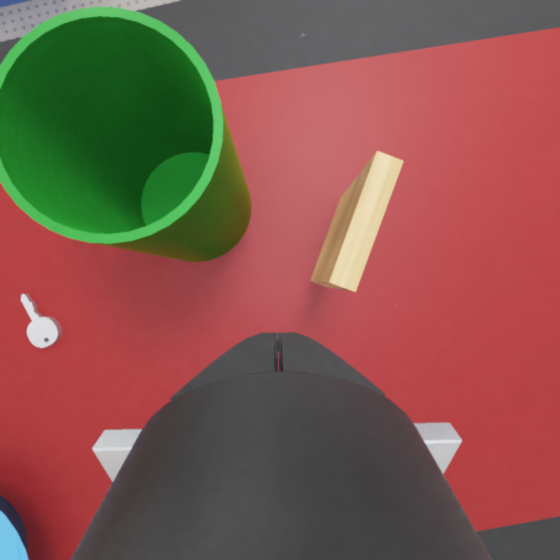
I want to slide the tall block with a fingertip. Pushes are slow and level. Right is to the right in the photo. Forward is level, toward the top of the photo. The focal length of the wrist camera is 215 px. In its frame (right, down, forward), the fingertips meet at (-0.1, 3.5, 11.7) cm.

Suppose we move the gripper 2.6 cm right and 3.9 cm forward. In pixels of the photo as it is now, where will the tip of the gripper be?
(326, 273)

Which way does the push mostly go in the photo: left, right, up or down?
up

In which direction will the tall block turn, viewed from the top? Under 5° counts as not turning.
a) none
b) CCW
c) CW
a
